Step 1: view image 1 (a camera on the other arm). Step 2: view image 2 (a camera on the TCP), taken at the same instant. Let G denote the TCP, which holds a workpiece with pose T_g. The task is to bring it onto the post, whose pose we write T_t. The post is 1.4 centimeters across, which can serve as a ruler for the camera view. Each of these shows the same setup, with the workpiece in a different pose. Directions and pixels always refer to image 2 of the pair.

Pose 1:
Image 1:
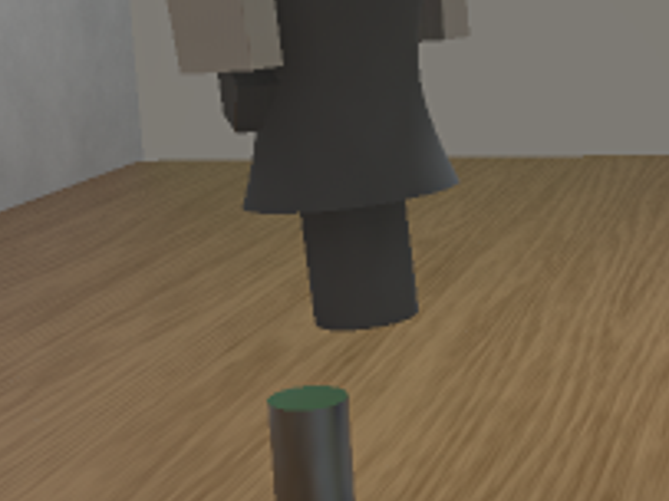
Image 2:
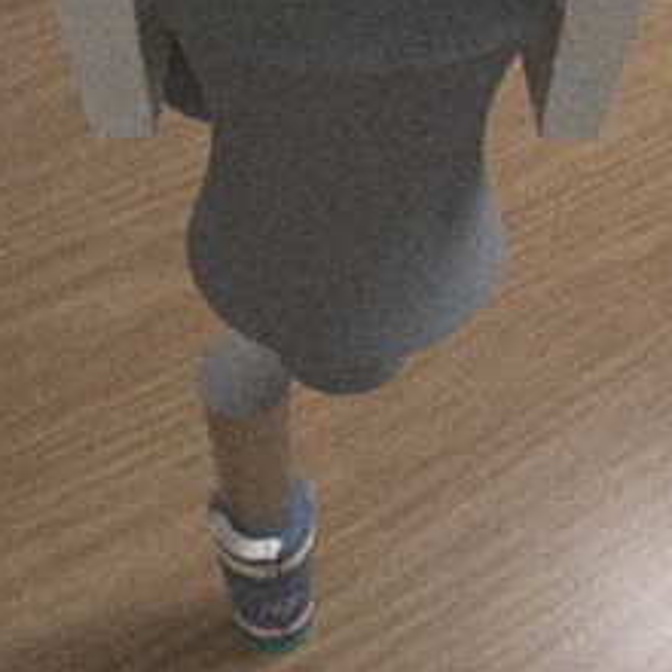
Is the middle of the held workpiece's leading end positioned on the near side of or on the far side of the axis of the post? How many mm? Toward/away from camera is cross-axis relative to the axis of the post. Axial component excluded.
0.9 mm to the near side
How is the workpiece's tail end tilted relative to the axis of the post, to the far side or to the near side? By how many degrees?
4 degrees to the far side
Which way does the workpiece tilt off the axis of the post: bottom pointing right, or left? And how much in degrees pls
1 degree right
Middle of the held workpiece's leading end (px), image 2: (343, 340)

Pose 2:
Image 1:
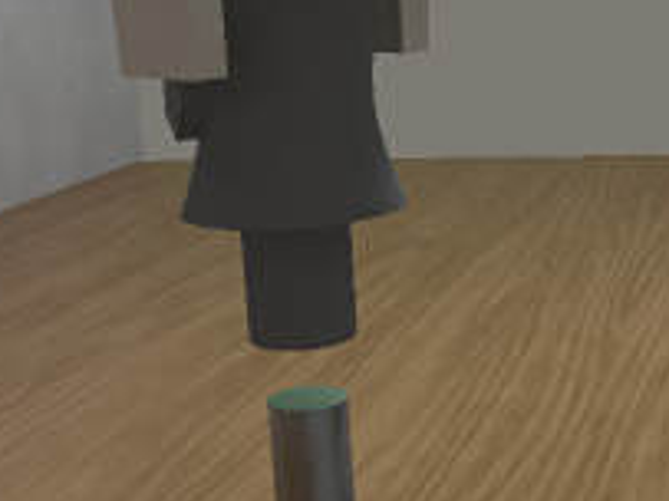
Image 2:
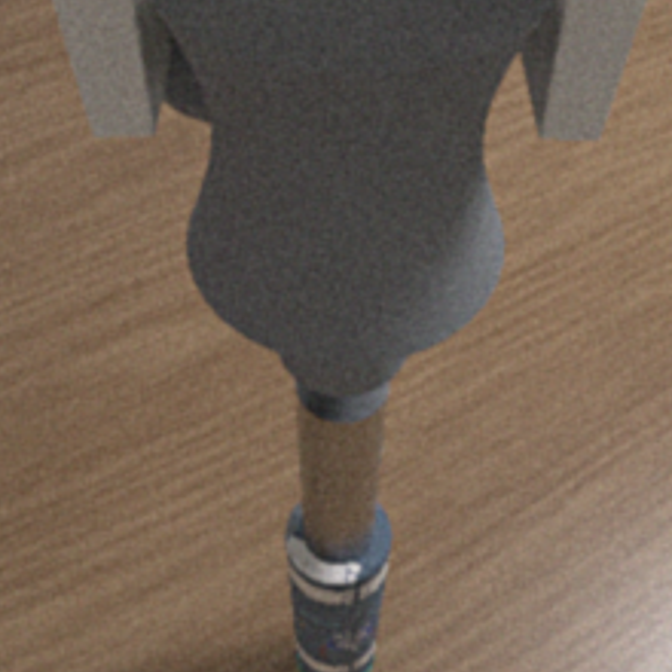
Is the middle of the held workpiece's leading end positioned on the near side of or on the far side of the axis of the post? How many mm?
0.0 mm
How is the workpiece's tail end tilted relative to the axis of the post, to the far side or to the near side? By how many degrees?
0 degrees
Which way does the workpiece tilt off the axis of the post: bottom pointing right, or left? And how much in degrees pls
0 degrees
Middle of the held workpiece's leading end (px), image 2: (343, 340)
